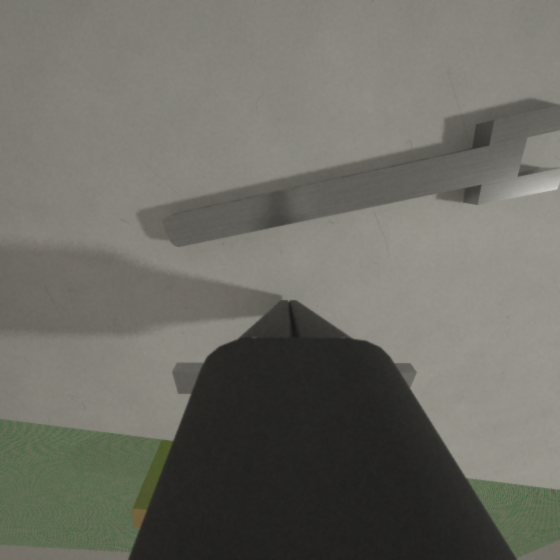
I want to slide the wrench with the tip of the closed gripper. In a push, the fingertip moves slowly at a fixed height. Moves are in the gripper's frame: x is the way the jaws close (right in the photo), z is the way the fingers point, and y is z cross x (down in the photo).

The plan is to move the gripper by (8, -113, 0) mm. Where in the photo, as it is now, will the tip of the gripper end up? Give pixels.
(316, 92)

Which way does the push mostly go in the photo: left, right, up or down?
up

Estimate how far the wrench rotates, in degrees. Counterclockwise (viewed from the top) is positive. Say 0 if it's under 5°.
-36

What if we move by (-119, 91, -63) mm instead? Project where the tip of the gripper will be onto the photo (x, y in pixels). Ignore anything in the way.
(81, 500)

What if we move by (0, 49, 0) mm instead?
(285, 362)

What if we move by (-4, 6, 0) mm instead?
(282, 316)

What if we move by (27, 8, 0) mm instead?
(327, 319)
